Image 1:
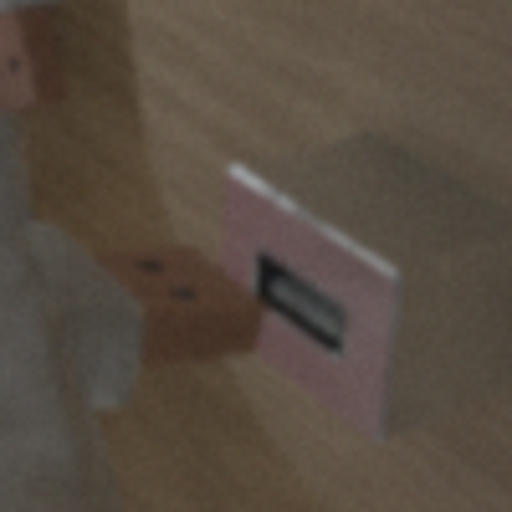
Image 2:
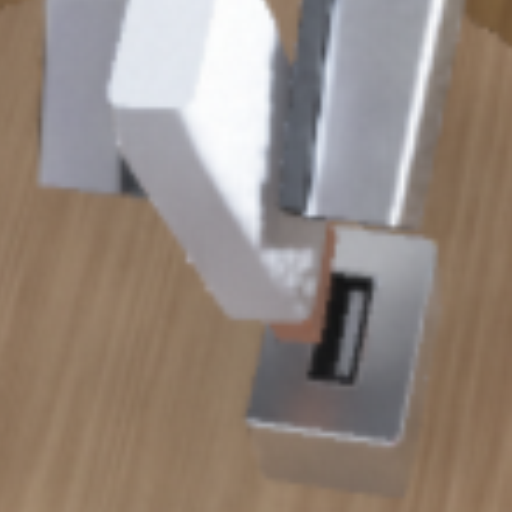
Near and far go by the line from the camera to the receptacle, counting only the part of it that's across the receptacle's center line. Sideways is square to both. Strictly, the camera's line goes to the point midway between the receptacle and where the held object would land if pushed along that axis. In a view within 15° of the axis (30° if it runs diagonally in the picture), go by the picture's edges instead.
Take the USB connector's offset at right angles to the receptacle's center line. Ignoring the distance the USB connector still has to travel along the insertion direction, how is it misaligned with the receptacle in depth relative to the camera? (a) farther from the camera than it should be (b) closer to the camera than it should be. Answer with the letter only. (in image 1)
b

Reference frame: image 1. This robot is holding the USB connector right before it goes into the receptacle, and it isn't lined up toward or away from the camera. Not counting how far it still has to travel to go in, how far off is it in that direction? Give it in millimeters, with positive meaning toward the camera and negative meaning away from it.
+2.0 mm

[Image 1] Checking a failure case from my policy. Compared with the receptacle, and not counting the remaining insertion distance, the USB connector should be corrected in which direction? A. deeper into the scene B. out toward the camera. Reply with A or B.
A

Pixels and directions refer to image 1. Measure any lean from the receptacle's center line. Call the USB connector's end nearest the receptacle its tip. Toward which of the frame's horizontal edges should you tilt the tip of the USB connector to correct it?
Toward the top edge

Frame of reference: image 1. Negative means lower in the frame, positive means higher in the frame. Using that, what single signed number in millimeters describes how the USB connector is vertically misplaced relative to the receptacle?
+2.2 mm

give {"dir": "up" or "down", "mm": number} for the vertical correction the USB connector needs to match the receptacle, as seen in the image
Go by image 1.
{"dir": "down", "mm": 2.2}

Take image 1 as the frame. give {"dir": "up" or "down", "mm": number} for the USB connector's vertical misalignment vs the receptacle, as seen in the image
{"dir": "up", "mm": 2.2}
